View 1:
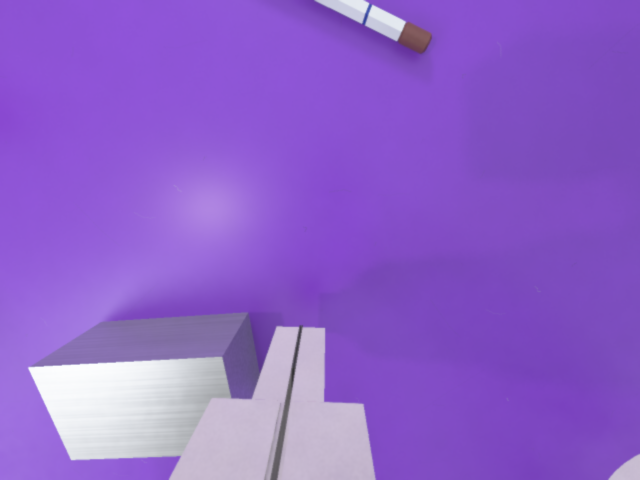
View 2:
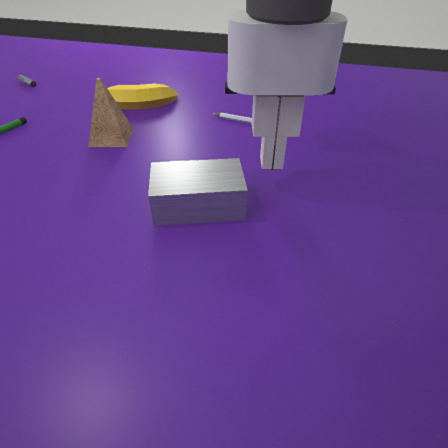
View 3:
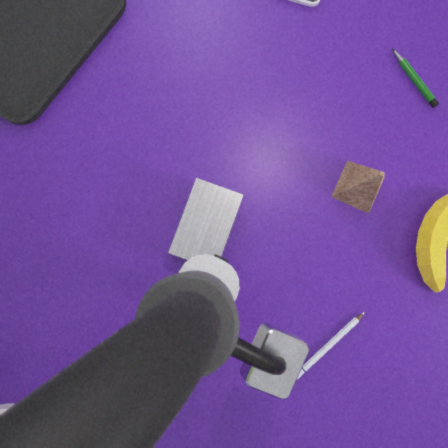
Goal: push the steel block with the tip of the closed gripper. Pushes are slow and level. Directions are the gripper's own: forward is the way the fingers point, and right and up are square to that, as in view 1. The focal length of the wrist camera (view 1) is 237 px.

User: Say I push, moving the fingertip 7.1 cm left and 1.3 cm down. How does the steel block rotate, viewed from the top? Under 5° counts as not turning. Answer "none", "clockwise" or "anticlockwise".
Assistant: anticlockwise
